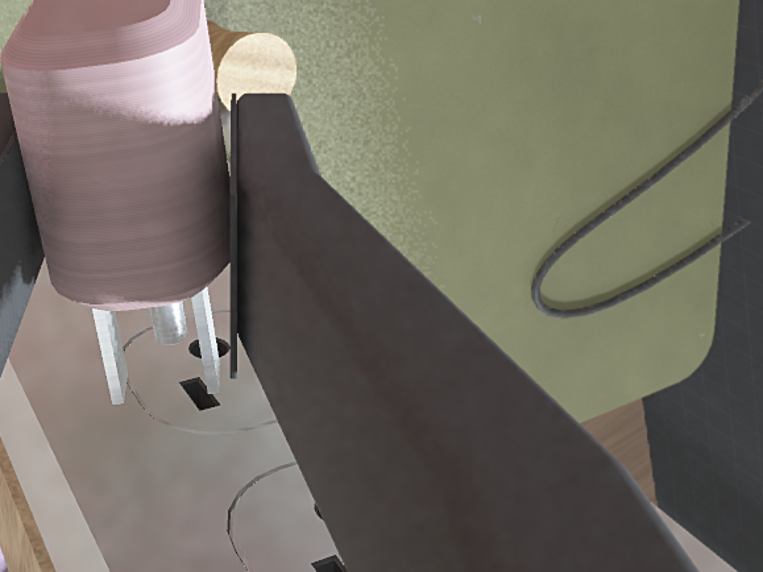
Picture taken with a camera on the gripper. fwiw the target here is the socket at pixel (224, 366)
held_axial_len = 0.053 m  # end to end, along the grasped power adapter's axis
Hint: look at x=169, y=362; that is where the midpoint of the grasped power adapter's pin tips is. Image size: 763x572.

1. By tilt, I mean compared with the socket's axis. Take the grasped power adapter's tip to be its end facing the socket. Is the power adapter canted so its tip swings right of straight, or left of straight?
Right

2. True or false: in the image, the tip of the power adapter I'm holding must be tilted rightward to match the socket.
False

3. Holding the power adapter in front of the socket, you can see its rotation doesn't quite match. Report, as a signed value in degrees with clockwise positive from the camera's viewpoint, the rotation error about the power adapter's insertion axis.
+24.8 degrees

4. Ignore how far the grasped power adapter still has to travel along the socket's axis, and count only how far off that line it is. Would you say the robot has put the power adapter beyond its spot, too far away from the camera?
No

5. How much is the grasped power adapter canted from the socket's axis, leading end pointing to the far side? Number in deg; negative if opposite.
+3.9

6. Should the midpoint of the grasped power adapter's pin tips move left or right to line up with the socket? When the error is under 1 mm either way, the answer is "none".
right

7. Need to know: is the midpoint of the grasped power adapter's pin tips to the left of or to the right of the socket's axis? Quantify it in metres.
left, 0.0080 m

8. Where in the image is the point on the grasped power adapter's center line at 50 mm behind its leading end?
x=106, y=23

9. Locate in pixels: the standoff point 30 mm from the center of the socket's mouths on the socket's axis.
x=221, y=187

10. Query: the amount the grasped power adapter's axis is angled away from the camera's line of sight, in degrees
54.7°

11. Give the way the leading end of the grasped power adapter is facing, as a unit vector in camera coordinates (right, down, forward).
[0.13, 0.92, 0.37]

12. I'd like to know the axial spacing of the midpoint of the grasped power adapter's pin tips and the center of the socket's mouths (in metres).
0.0104 m

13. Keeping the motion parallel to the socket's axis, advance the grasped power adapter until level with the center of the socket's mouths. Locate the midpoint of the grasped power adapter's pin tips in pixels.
x=171, y=426

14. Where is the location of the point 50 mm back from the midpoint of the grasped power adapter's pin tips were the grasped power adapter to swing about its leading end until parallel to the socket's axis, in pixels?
x=158, y=11
